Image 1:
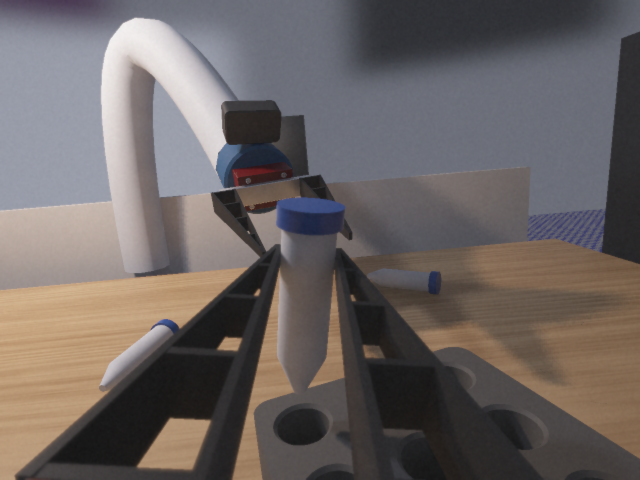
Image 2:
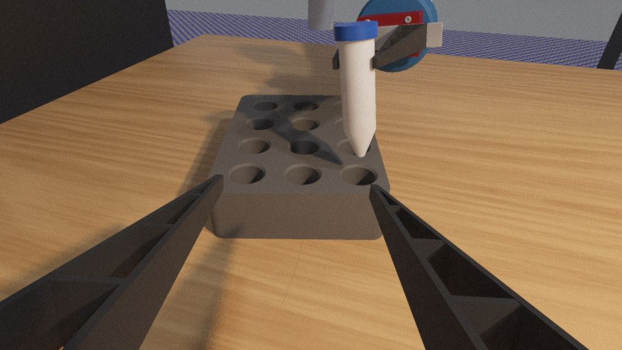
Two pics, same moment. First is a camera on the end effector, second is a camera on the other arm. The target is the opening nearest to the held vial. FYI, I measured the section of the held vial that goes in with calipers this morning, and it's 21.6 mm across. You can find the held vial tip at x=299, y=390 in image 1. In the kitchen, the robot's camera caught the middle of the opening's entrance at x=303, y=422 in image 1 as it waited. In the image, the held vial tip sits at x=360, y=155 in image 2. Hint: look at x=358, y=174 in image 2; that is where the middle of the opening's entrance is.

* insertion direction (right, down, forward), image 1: [0.08, 0.97, 0.22]
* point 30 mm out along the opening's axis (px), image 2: x=362, y=137
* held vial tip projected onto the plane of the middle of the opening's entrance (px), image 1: x=302, y=421
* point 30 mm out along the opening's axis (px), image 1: x=297, y=363
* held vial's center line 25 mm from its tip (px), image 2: x=359, y=120
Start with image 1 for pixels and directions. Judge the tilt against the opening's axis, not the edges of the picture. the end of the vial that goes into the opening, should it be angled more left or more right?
right
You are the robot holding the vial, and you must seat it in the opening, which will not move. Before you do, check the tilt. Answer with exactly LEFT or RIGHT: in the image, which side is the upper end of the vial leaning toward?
RIGHT
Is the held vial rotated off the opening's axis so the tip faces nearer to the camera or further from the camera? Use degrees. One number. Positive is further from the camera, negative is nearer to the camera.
6
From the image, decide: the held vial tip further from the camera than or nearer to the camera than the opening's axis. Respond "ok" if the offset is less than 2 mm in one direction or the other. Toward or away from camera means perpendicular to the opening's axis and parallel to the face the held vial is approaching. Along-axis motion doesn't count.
ok
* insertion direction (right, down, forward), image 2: [-0.01, 0.83, 0.56]
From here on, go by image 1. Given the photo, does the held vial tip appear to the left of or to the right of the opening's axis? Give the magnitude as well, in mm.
0.1 mm left
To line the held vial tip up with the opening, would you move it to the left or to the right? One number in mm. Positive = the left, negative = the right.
-0.1
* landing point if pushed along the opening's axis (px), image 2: x=358, y=174
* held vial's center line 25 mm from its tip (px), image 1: x=302, y=342
